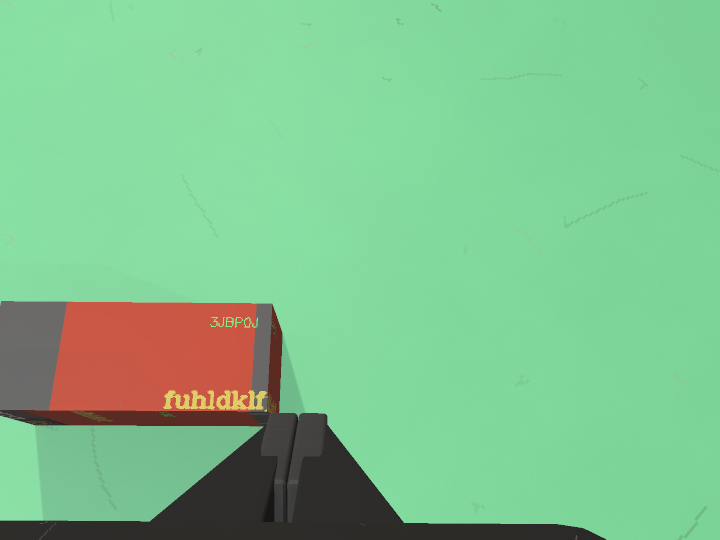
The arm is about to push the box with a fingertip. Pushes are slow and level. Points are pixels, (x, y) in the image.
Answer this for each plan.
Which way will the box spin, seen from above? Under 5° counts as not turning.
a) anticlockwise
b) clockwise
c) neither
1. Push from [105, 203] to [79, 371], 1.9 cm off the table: a
